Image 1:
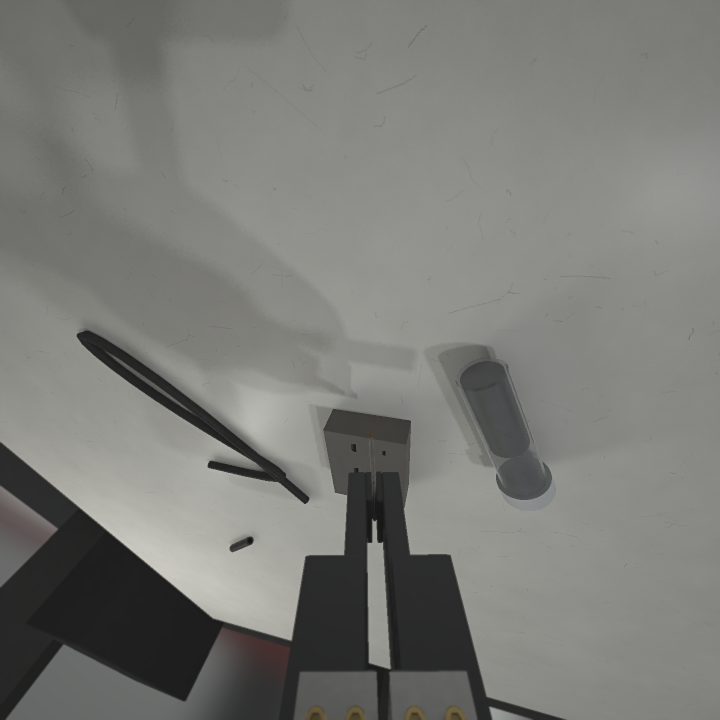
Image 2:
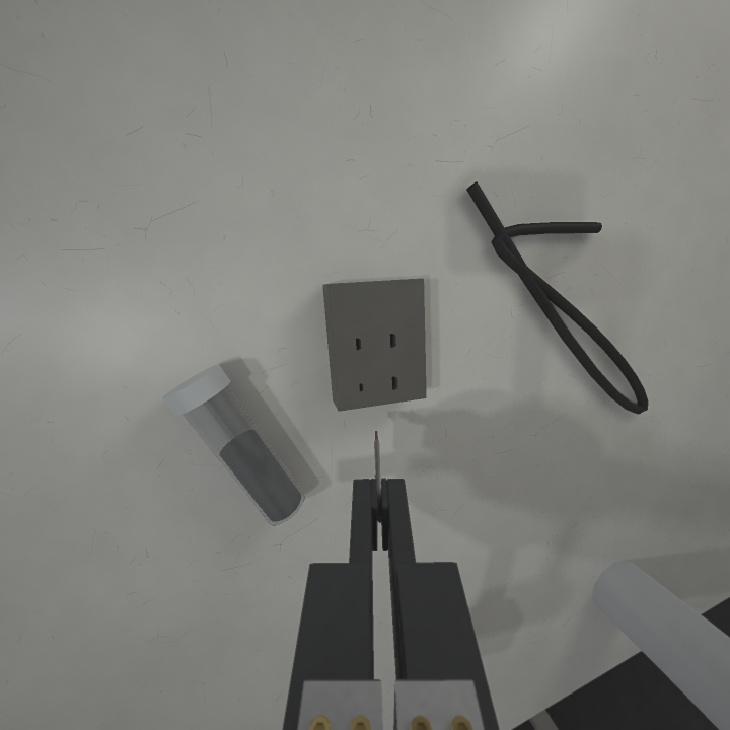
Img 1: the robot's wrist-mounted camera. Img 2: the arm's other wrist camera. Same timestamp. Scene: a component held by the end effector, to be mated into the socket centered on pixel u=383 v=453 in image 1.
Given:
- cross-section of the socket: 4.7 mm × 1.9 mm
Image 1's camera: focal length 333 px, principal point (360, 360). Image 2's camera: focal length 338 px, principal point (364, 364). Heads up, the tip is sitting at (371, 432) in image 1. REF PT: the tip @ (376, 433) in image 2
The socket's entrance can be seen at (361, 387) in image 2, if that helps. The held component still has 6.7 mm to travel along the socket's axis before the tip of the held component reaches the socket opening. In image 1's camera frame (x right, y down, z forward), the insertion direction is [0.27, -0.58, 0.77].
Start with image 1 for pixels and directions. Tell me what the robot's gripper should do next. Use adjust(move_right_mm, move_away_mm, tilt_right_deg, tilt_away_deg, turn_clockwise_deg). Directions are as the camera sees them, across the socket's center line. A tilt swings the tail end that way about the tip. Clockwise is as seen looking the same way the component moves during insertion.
adjust(10.4, 23.4, -13, 15, -1)
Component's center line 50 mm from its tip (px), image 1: (374, 504)
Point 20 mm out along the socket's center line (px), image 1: (376, 481)
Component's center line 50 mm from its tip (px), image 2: (379, 506)
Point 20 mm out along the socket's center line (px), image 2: (371, 398)
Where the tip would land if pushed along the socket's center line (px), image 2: (373, 429)
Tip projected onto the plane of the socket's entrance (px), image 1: (374, 423)
